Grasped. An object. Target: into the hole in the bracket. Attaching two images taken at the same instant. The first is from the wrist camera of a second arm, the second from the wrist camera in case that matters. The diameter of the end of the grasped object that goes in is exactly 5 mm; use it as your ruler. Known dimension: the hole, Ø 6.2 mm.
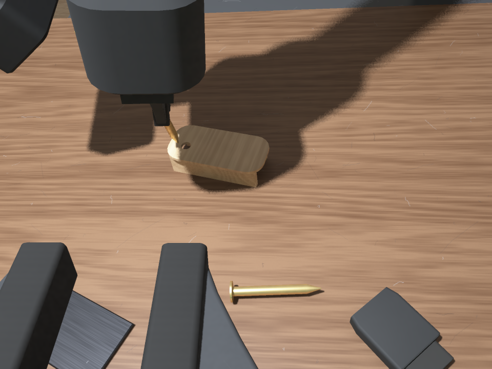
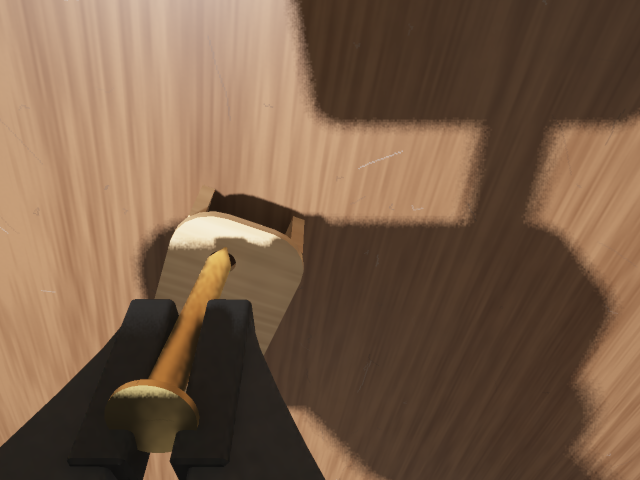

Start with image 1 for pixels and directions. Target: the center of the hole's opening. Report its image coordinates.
(186, 145)

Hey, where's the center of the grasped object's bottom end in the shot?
(178, 143)

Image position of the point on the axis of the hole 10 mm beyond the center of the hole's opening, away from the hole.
(183, 134)

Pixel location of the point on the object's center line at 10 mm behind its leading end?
(172, 132)

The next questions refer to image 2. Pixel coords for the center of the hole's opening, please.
(221, 262)

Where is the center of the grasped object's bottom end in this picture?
(225, 248)

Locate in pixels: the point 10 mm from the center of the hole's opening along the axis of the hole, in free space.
(213, 292)

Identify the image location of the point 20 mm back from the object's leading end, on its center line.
(203, 299)

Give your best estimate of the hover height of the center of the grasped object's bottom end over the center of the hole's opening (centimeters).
0.14

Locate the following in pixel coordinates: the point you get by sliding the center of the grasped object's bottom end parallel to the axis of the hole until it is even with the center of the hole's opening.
(226, 244)

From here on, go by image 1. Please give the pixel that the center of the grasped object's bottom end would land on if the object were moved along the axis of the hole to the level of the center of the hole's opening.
(178, 144)

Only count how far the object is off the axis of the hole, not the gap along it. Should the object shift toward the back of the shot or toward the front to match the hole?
Toward the front

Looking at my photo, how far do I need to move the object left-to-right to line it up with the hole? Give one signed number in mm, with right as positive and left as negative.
+4.3 mm

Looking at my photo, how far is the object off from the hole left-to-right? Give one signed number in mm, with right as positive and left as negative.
-4.3 mm

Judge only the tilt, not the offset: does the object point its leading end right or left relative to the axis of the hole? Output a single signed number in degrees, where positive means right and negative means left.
9

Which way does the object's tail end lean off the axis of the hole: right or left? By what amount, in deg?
9° left

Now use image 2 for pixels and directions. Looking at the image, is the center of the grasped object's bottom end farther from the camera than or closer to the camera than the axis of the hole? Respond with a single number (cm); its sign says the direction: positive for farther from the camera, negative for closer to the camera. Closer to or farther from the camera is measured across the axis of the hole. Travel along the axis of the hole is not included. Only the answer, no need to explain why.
-0.50

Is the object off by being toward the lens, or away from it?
Toward the lens, 5.0 mm.
